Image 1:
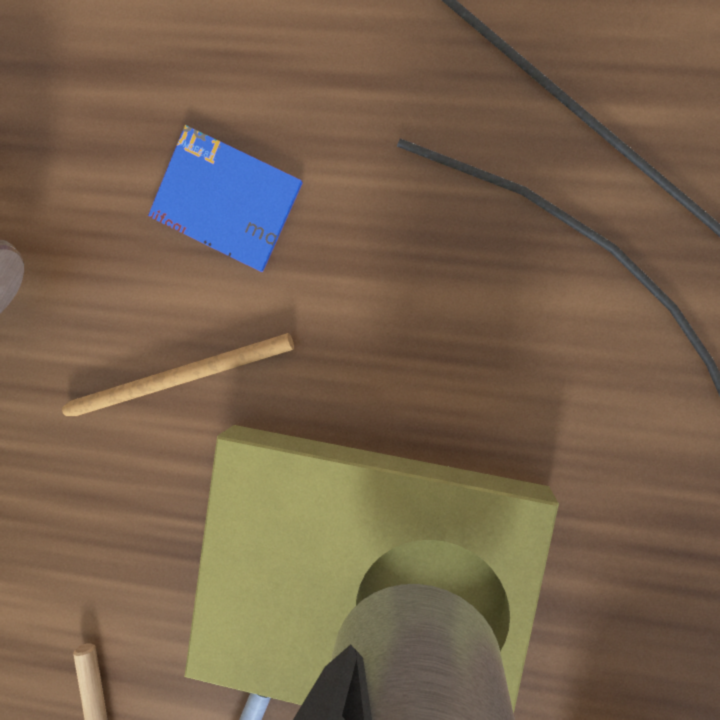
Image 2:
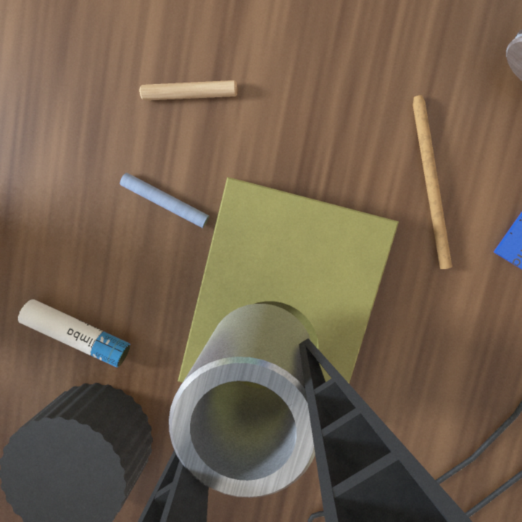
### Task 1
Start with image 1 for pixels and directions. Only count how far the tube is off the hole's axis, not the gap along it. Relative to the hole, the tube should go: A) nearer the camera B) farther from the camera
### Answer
A

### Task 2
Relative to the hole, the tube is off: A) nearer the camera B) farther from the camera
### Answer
B

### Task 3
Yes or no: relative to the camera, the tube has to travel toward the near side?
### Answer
Yes

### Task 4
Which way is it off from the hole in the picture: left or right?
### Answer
Left
